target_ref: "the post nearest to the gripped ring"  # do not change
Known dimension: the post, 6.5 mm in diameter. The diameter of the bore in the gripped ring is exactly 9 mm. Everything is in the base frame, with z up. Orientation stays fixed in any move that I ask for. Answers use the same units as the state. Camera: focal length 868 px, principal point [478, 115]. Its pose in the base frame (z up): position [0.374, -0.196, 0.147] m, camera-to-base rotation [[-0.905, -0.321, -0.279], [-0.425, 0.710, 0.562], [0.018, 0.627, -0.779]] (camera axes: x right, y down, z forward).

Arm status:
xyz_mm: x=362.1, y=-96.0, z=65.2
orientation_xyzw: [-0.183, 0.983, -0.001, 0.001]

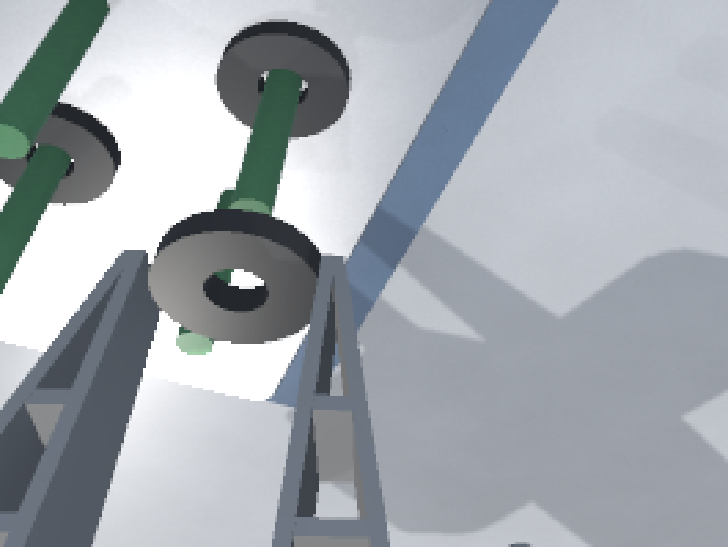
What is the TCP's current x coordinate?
362.1

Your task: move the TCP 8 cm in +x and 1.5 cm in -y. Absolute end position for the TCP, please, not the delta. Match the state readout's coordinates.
x=442.1, y=-111.0, z=65.2

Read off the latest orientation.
[-0.183, 0.983, -0.001, 0.001]

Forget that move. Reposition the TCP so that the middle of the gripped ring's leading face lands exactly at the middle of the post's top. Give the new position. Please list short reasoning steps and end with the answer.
Now at x=362.1, y=-96.0, z=65.2
Move by x=0.8, y=0.6, z=-10.7
x: 362.1 + 0.8 = 362.9
y: -96.0 + 0.6 = -95.4
z: 65.2 - 10.7 = 54.5
Answer: x=362.9, y=-95.4, z=54.5
